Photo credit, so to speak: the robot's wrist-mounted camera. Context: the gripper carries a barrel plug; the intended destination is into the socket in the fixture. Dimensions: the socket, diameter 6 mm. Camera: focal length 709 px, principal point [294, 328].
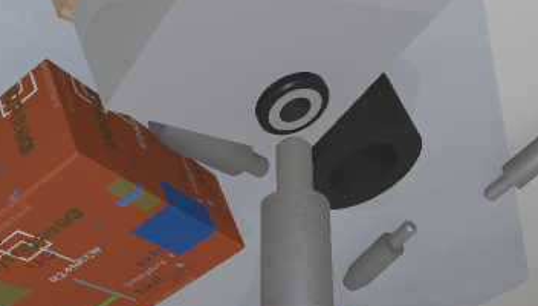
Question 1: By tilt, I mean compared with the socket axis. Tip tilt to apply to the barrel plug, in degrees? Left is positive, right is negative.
+20°
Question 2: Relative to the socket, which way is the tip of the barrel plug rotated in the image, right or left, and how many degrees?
Right, 20 degrees
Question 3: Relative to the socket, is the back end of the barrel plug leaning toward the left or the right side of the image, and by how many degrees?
Toward the left side, 20 degrees
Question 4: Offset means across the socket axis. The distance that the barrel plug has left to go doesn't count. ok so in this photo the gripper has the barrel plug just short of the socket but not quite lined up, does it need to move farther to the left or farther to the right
farther to the right
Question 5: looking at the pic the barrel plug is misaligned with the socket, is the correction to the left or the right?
to the right
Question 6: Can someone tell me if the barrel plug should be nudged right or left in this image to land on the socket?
It should be nudged right.
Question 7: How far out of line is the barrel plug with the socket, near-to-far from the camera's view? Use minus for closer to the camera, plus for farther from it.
-11 mm
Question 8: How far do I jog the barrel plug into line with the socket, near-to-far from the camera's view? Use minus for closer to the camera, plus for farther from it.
+11 mm
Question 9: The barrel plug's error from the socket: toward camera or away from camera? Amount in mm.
Toward camera, 11 mm.
